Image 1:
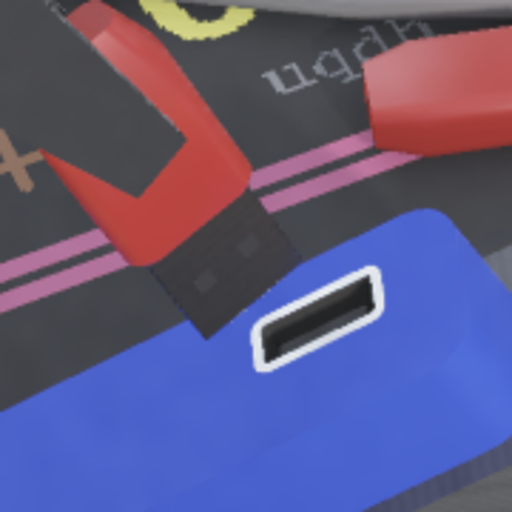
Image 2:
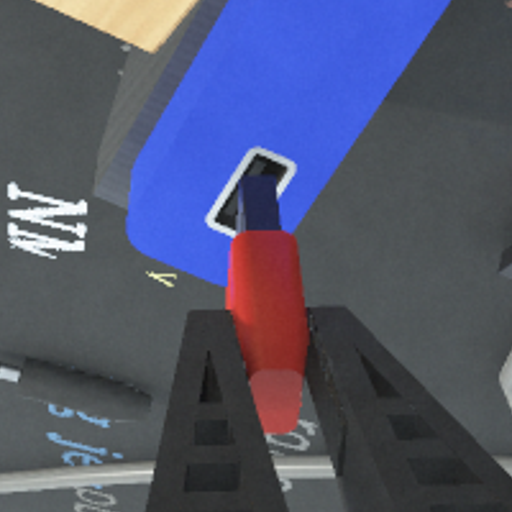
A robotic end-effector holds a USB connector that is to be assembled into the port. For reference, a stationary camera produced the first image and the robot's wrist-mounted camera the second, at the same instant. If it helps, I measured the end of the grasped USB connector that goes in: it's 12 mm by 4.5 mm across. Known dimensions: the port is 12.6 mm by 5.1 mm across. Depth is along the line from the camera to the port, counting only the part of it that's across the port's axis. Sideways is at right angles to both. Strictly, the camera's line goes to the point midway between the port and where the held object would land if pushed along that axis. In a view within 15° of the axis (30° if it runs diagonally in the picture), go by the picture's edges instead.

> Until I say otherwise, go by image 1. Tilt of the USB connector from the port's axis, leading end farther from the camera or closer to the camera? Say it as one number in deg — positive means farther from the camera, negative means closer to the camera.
-4
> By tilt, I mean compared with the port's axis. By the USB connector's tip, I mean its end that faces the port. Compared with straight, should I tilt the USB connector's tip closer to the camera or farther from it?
Farther from the camera.
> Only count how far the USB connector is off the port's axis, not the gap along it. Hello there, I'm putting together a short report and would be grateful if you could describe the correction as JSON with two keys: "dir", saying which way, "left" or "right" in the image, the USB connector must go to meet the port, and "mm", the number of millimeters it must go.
{"dir": "right", "mm": 3.3}
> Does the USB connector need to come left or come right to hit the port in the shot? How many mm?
Right, 3.3 mm
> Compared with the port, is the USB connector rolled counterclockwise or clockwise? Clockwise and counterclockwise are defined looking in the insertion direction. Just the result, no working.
Counterclockwise
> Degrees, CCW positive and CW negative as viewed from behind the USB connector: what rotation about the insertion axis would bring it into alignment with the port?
-25°
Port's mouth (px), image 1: (317,319)
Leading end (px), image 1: (247,292)
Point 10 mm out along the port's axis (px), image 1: (265,260)
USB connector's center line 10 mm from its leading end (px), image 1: (195,223)
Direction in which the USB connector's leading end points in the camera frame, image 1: [0.43, 0.72, 0.55]
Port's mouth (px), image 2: (250,194)
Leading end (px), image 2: (254,210)
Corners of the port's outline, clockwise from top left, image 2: (255,152), (290,167), (245,235), (212,221)
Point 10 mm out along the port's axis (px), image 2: (249,238)
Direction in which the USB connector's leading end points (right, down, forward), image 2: [0.03, -0.71, 0.70]
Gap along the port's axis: 8.2 mm
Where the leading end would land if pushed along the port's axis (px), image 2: (255,174)
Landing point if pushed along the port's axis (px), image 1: (290,340)
